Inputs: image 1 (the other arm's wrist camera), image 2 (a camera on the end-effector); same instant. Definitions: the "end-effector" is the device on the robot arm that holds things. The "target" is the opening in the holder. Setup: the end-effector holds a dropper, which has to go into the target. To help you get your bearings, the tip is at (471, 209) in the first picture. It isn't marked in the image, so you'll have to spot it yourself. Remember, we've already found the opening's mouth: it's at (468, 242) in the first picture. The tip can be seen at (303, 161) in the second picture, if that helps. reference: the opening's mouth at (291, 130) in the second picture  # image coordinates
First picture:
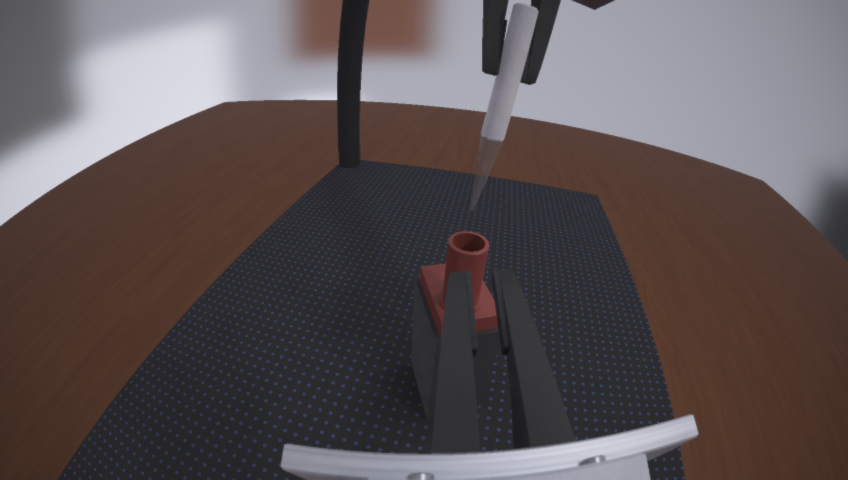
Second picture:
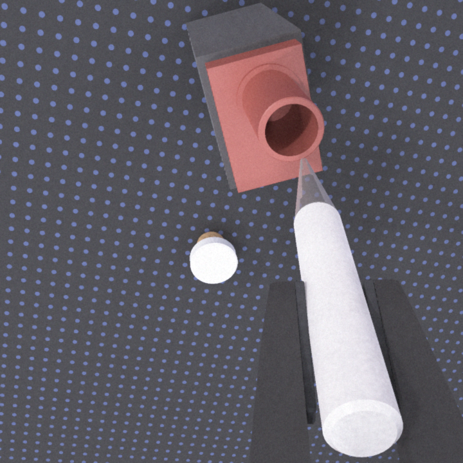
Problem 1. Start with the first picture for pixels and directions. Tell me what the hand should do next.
Swing the dropper's rear end 8° left and 2° toward the camera, pivoting on its tip. Move the dropper 4 mm toward the camera. Then slide it straight in.

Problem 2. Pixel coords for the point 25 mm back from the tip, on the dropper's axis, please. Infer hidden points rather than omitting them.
(484, 165)

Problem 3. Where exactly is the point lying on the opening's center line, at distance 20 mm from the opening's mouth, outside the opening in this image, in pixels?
(473, 208)

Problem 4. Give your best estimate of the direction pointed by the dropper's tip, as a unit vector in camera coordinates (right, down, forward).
[-0.18, 0.82, 0.54]

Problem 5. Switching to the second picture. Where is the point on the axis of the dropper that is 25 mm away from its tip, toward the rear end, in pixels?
(311, 196)

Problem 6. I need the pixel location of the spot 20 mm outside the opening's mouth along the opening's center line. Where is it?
(305, 151)

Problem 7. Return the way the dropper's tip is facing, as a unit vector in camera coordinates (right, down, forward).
[0.03, -0.48, 0.88]

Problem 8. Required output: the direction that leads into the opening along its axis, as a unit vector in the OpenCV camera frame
[-0.11, -0.47, 0.88]

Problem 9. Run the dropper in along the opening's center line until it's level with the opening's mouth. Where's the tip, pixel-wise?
(291, 142)

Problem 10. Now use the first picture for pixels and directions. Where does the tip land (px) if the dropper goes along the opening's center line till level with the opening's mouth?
(467, 237)

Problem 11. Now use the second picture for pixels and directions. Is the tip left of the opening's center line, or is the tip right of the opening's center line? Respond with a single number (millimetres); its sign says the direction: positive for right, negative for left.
0

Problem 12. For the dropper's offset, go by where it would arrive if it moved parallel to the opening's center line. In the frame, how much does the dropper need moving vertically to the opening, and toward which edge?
4 mm, toward the top edge

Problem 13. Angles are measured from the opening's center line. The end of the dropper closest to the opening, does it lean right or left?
It leans right.
